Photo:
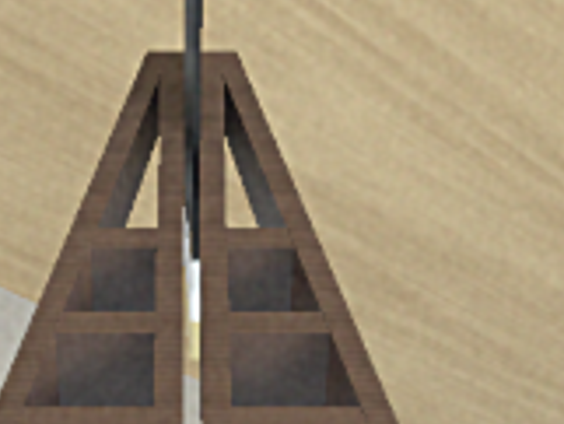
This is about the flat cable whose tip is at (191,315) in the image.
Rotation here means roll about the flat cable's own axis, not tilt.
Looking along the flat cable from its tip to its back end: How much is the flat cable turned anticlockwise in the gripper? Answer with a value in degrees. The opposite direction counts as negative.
-4

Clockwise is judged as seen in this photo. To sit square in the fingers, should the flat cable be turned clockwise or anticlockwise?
Clockwise
